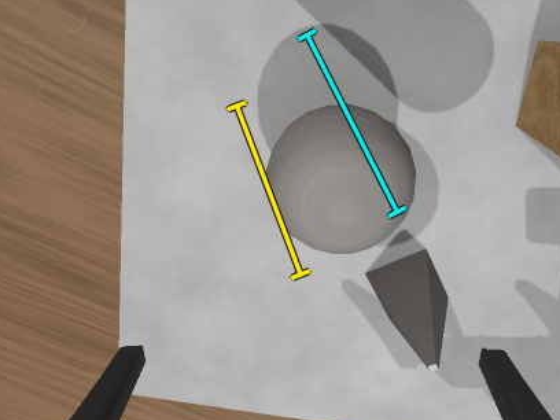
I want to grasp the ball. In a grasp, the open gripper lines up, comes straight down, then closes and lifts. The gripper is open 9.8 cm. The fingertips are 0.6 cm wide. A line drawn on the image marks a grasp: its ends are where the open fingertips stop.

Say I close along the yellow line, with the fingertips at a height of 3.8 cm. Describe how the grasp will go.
A finger catches its edge, and pushes it aside.
